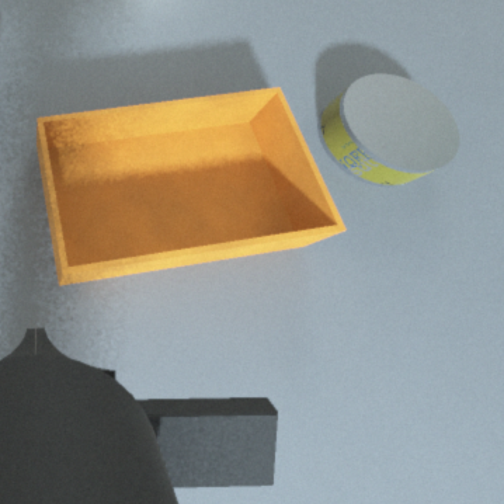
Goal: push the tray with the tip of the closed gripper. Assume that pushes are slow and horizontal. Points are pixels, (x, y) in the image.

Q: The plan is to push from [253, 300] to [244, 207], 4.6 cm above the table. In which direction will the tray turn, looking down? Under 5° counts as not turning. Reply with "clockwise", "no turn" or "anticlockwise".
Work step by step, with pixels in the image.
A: In the image, it goes mostly up.
The center of mass is at [169, 187]. Projected to the push's height, it's at [181, 173].
The push's line passes right of the center of mass.
Pushing up, right of the center of mass, turns it counterclockwise.
Answer: anticlockwise
